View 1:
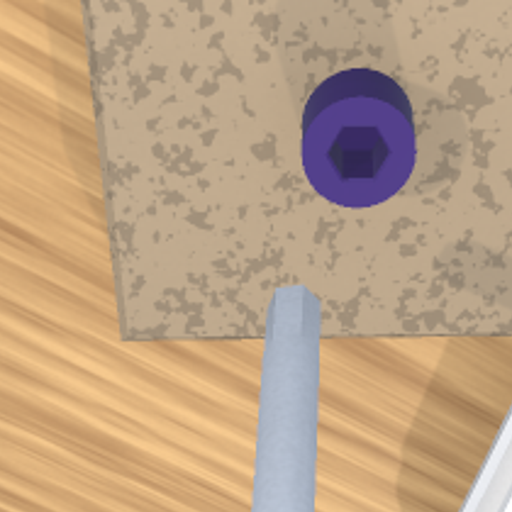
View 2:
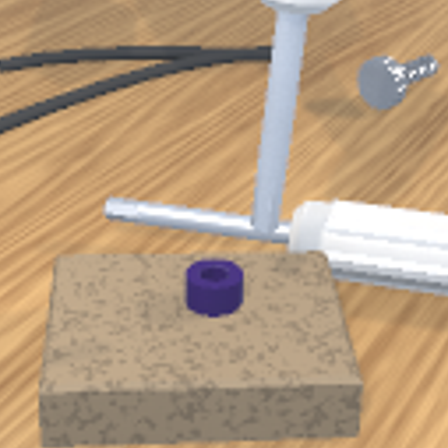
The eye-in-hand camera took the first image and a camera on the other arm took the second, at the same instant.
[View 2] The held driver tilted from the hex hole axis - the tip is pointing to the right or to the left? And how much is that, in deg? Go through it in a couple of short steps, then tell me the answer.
Tip at (263, 228)
50 mm back along its center line: (292, 16)
If it were straight, that would be at (273, 14)
The difference has a component of 19.0 px to the right
At about 4.88 px/mm, that's 19.0 / 4.88 = 3.9 mm
Its back end leans asin(3.9 / 50) = 4° that way, so its tip points to the left
So: left, 4°
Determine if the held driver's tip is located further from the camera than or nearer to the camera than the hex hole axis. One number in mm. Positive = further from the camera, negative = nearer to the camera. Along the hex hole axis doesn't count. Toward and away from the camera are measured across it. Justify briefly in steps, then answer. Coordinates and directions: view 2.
View 2: tip at (263, 228), hex hole at (214, 273)
View 1: tip at (294, 304), hex hole at (358, 154)
Let g be the gap along the axis, d the offset away from view 2's camera, and s the offset to the right in view 2
s ≈ 10.8 mm
In view 2 it looks 10.2 mm out along the axis: 0.86 g + 0.51 d - 0.01 s = 10.2
In view 1 it looks -8.3 mm across the axis (right is positive): 0.99 d - 0.16 s = -8.3
Solving: g = 15.9 mm, d = -6.6 mm
So: -6.6
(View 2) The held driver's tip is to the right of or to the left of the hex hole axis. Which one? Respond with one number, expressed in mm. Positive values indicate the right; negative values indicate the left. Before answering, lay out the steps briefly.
Tip at (263, 228), hex hole at (214, 273)
Gap along the axis ≈ 16.0 mm
Pushed straight in, it lands at (261, 289)
Its miss has a component of 47.0 px to the right
Scale that way ≈ 4.34 px/mm
Offset = 47.0 / 4.34 = 10.8 mm
So: +10.8
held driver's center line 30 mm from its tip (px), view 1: (284, 479)
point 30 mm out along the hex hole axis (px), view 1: (365, 287)
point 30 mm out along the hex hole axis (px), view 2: (217, 156)
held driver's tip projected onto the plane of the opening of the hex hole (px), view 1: (295, 235)
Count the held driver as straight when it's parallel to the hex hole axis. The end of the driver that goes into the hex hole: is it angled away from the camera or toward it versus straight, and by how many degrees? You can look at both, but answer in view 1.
Toward the camera, 4°
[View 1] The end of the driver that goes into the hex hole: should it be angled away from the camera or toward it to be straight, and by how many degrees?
Away from the camera, 4°
